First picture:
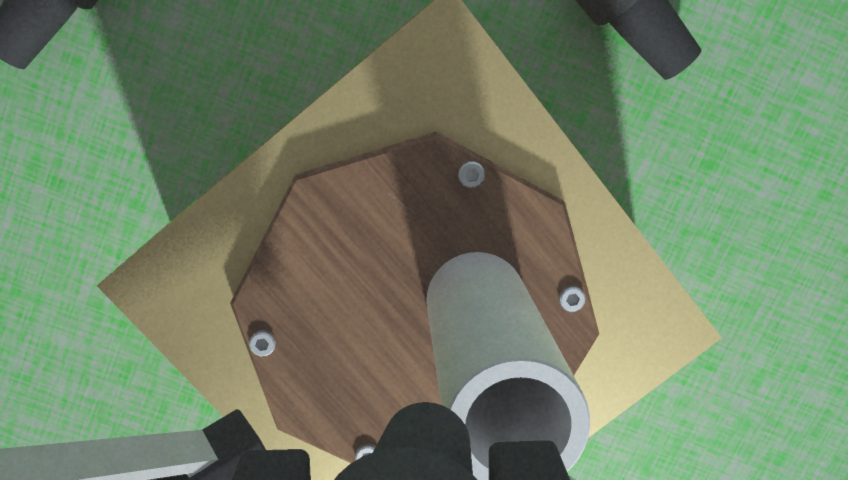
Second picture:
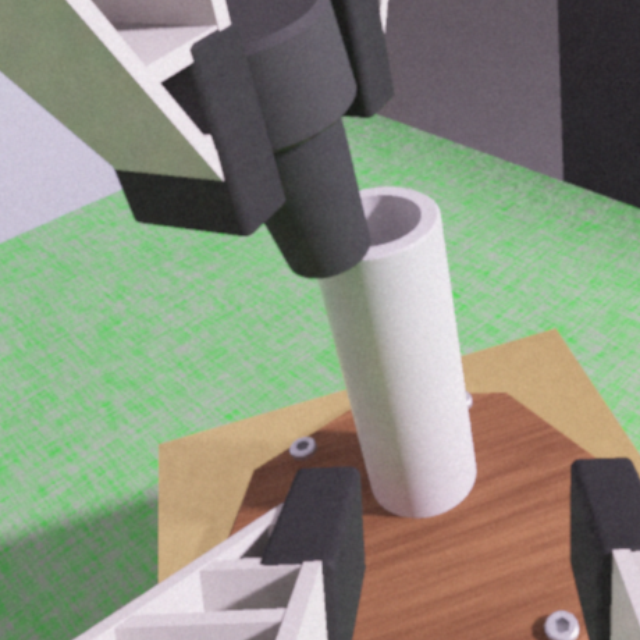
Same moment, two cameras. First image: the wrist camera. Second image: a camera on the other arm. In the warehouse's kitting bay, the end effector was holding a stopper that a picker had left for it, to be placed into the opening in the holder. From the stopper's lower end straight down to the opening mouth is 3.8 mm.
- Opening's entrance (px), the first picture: x=518, y=427
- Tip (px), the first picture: x=426, y=442
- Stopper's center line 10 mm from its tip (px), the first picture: x=420, y=471
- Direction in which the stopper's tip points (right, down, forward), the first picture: [0.09, -0.21, 0.97]
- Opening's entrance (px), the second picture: x=372, y=219
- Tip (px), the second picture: x=329, y=249
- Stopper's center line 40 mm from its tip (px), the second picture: x=238, y=18
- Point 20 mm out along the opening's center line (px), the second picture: x=352, y=117
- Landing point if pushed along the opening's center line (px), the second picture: x=333, y=268
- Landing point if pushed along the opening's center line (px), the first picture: x=425, y=432
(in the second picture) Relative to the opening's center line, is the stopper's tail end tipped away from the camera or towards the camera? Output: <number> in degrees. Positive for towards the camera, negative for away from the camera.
5
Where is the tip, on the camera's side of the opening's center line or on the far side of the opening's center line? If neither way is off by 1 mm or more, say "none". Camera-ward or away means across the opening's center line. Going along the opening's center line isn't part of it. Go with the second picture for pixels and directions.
Camera's side
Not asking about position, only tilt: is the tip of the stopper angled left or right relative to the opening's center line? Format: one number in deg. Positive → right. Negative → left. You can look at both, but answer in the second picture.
6
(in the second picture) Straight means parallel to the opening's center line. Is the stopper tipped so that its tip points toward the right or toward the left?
Its tip points toward the right.
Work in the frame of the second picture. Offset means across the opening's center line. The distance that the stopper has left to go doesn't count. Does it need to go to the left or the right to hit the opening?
right
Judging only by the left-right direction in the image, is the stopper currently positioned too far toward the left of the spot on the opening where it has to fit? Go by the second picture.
Yes
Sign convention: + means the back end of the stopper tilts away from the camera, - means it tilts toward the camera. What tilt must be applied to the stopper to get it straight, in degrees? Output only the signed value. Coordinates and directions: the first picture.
+3
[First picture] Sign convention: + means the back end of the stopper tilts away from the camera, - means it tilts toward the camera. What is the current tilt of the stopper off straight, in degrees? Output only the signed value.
-3
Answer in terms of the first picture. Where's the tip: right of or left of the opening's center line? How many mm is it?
Left, 15 mm
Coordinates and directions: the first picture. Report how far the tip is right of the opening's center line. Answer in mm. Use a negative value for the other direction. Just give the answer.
-15
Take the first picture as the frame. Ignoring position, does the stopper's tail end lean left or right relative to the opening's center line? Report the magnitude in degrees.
Left, 7°
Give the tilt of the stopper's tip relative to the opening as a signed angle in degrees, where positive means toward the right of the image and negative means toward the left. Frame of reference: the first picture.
+7°
